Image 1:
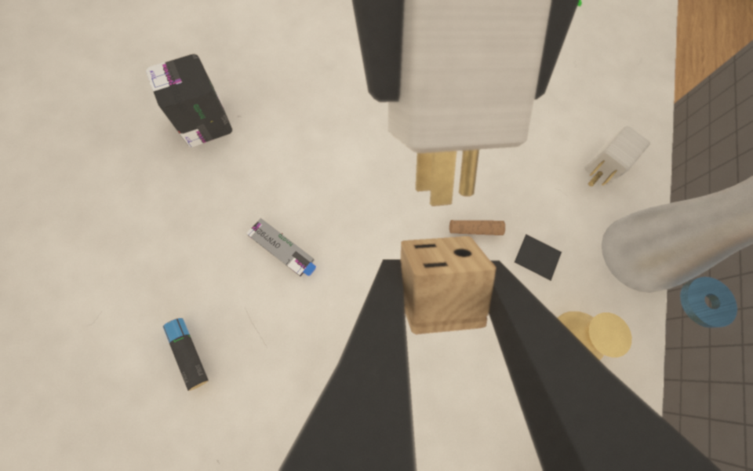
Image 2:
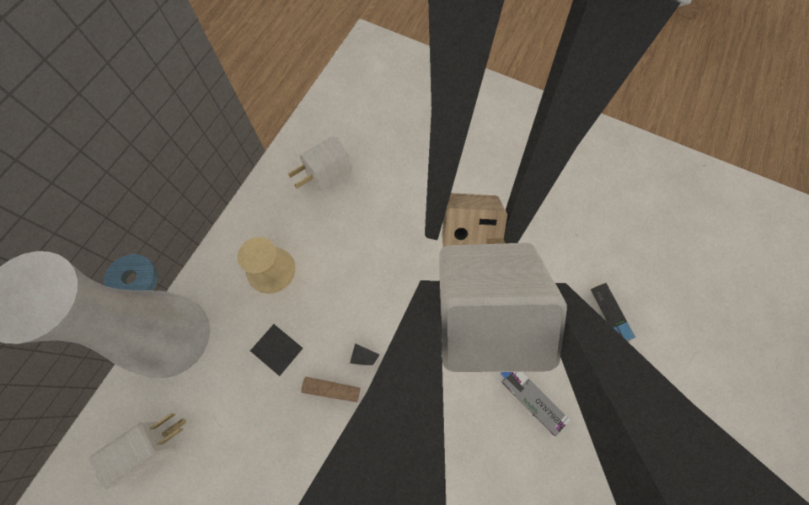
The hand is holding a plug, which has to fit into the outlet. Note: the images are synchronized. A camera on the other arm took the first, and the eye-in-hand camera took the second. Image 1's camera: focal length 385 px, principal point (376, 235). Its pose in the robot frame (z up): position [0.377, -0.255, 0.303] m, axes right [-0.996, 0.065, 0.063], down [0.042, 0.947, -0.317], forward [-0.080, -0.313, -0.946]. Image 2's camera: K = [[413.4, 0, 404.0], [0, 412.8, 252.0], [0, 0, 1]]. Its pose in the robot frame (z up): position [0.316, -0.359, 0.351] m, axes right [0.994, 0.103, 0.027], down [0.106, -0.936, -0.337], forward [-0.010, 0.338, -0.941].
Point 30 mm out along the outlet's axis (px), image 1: (453, 164)
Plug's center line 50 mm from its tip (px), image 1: (464, 5)
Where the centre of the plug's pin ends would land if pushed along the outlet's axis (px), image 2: (475, 234)
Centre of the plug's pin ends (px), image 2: (480, 254)
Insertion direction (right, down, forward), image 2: [0.06, -0.43, 0.90]
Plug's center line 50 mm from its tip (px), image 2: (500, 329)
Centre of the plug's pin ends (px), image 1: (448, 196)
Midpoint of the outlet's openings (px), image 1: (445, 254)
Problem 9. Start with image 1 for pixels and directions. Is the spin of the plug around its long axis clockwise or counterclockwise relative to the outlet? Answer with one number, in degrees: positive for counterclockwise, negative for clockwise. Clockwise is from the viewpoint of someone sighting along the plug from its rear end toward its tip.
6
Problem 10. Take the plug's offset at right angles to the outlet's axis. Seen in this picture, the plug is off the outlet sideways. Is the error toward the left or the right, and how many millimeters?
Toward the left, 0.6 mm
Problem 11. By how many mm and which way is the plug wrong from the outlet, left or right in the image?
0.6 mm left
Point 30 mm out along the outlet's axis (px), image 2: (482, 265)
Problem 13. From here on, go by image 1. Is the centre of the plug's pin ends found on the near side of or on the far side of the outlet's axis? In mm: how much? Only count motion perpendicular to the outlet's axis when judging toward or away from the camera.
Near side, 0.2 mm
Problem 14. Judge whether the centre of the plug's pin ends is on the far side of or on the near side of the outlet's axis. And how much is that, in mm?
Near side, 0.2 mm
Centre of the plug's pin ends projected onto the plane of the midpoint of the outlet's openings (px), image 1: (443, 254)
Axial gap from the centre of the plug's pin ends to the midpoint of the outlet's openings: 20.2 mm
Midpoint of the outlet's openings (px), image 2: (474, 234)
